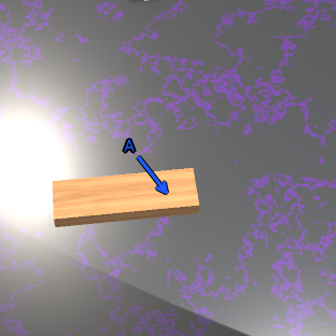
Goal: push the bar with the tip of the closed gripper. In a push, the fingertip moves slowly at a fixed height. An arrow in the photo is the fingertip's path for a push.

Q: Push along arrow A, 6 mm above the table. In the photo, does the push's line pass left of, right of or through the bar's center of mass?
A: Right of it

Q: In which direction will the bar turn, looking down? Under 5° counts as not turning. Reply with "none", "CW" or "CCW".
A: CW
